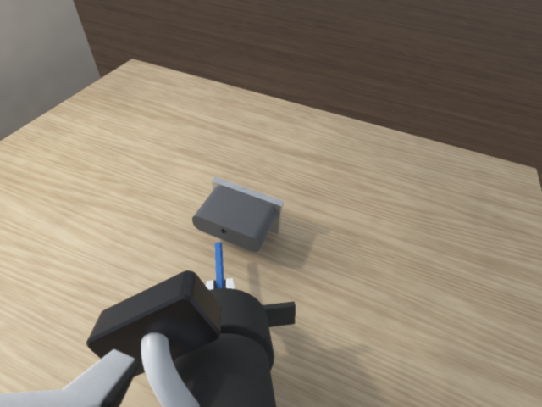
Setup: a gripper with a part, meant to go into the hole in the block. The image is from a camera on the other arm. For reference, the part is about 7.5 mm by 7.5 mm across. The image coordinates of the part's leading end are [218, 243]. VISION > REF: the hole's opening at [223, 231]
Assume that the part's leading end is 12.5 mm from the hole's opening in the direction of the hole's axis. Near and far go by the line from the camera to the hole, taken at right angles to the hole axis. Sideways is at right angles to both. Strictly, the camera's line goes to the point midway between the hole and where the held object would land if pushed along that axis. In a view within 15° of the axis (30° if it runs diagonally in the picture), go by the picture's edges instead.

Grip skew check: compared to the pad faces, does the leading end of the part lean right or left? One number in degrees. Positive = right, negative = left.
0
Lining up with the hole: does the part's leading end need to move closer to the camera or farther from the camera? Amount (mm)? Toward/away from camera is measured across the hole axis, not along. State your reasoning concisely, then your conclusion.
Leading end at [218, 243], hole at [223, 231]
Gap along the axis ≈ 12.5 mm
Pushed straight in, it lands at [224, 234]
Its miss has a component of 2.5 px farther from the camera
Scale that way ≈ 0.47 px/mm
Offset = 2.5 / 0.47 = 5.3 mm
=> closer, 5.3 mm
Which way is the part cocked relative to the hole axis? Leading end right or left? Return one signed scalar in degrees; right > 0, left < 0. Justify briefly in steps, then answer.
Leading end at [218, 243]
30 mm back along its center line: [219, 268]
If it were straight, that would be at [203, 266]
The difference has a component of 14.6 px right
At about 1.01 px/mm, that's 14.6 / 1.01 = 14.5 mm
Its back end leans asin(14.5 / 30) = 29° that way, so its leading end points left
=> -29
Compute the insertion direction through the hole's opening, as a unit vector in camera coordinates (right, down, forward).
[0.39, -0.68, 0.62]
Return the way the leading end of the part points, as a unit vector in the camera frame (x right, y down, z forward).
[-0.14, -0.75, 0.65]
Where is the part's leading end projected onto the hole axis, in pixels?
[217, 240]
